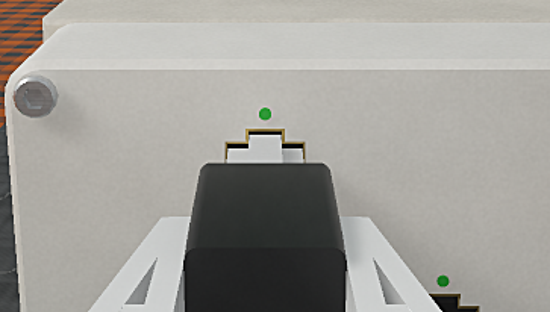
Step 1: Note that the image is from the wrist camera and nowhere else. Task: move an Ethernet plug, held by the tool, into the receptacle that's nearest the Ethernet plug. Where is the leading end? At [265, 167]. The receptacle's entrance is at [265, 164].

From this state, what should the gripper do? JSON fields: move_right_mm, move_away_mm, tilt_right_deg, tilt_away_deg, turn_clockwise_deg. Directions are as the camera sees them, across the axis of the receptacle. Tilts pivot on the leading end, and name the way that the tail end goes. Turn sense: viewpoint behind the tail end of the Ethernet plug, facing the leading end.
{"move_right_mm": 0.0, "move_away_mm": 0.0, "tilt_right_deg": 0, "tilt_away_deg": 0, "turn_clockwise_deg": 0}
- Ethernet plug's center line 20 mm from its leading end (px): [265, 216]
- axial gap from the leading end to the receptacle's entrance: 1.4 mm
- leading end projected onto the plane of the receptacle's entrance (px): [265, 164]
